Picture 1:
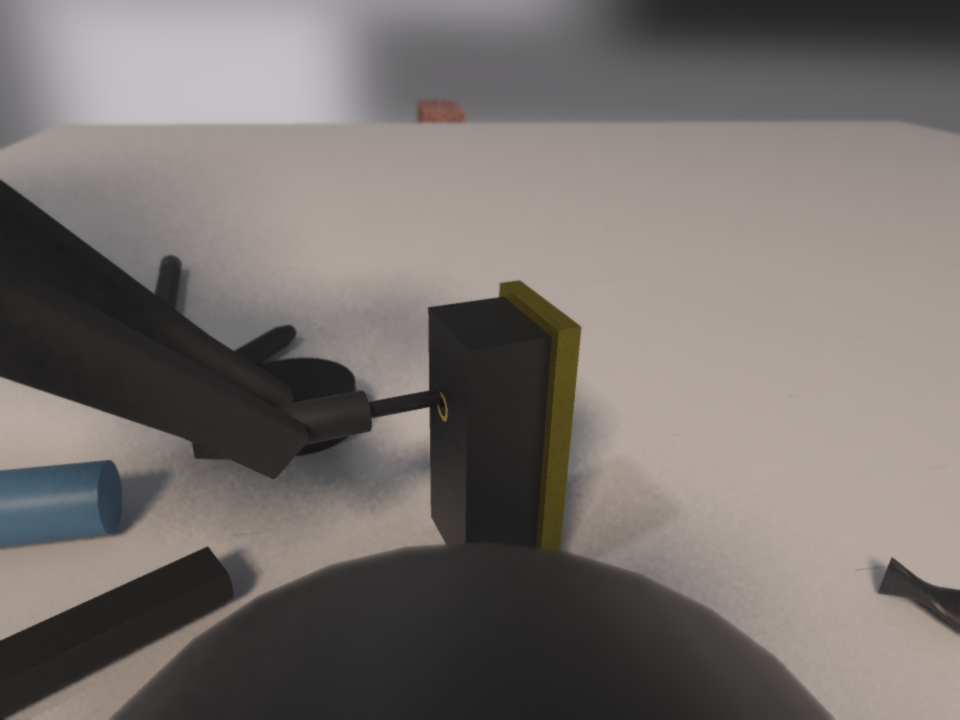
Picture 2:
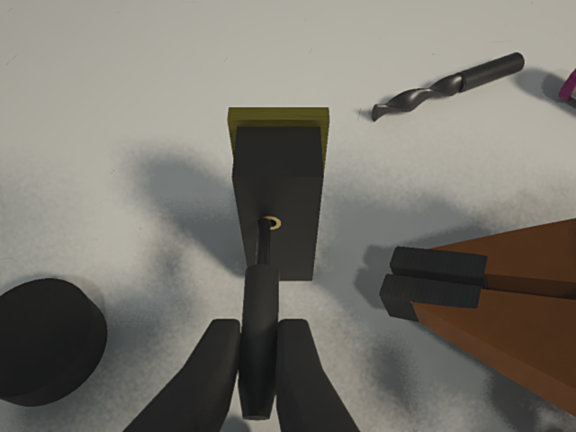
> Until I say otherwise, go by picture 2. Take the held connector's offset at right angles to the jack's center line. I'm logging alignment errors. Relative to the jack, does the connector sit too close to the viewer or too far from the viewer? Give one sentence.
It sits too close to the viewer.
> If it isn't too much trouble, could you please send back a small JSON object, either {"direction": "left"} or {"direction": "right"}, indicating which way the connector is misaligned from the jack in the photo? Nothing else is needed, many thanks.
{"direction": "left"}
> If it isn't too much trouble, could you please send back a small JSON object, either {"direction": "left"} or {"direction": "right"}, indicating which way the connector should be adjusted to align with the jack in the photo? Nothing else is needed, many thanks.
{"direction": "right"}
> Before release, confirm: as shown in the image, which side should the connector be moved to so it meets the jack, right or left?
Right
